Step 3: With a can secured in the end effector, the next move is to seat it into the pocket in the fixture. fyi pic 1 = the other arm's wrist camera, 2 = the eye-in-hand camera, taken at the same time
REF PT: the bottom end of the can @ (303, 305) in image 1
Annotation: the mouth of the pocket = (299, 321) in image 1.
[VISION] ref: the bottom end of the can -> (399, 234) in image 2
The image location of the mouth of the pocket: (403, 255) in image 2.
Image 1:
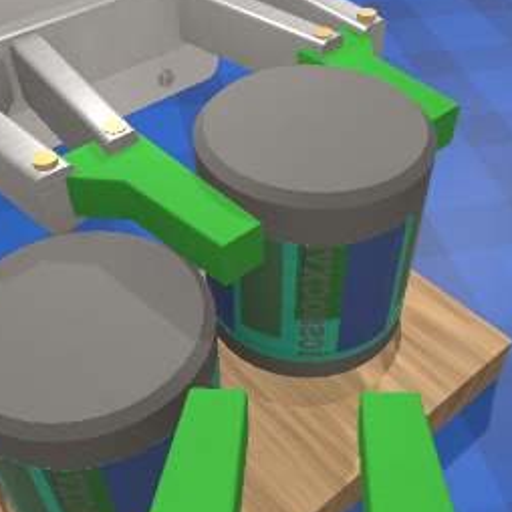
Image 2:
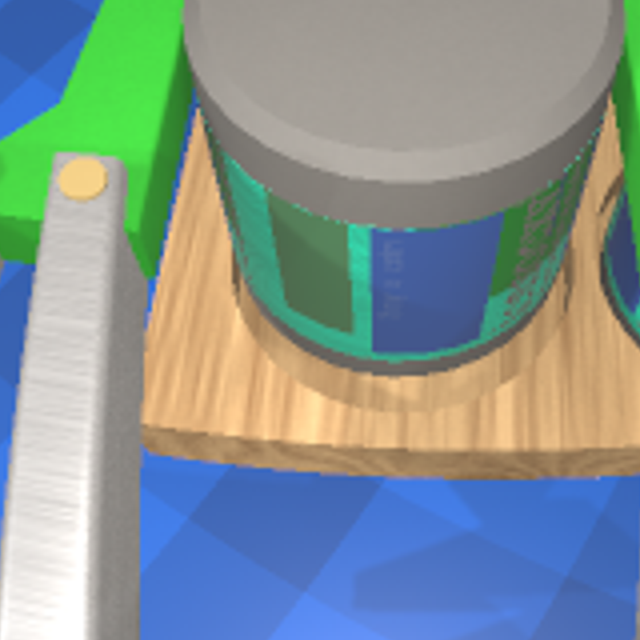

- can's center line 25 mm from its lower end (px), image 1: (308, 228)
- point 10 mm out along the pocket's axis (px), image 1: (301, 294)
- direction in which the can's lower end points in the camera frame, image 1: [-0.01, 0.68, 0.73]
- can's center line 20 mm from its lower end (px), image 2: (401, 157)
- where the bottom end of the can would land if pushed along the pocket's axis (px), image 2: (399, 253)
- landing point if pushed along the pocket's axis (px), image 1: (302, 320)

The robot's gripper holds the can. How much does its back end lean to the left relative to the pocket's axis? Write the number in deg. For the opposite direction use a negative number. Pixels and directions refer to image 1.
0

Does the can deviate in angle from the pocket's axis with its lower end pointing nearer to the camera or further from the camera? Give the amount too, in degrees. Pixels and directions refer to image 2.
0°
